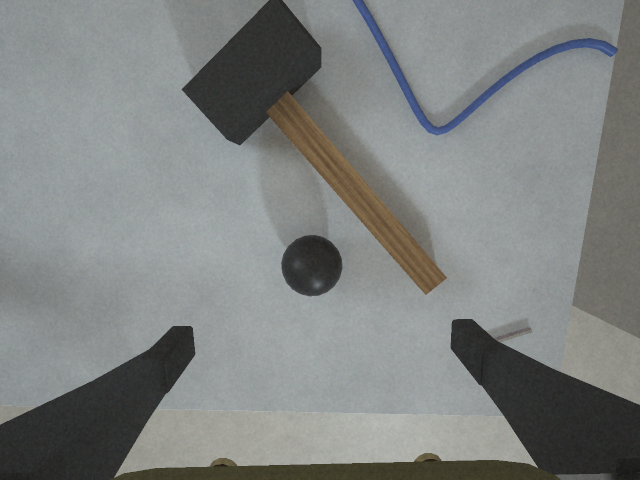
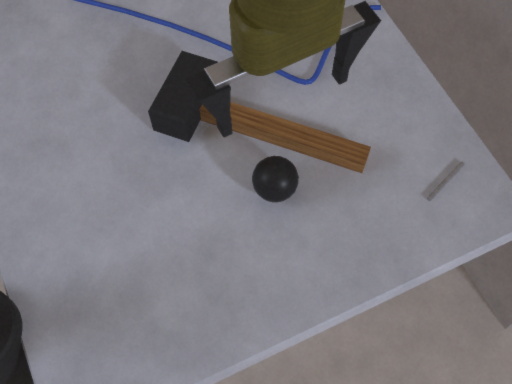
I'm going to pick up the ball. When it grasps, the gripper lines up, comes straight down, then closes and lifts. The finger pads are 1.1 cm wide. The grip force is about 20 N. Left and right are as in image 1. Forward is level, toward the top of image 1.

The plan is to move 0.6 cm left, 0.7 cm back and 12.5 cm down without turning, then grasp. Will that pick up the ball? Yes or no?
Yes

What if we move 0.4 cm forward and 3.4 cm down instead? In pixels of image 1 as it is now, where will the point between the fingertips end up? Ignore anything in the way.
[321, 299]

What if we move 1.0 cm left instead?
[298, 337]
